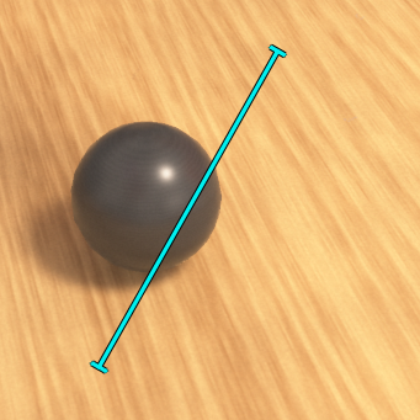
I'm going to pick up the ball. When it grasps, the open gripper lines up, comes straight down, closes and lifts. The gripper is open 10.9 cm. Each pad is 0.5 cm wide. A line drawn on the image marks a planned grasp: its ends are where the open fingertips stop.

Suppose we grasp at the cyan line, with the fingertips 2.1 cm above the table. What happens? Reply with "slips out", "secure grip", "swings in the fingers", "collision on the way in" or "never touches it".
slips out
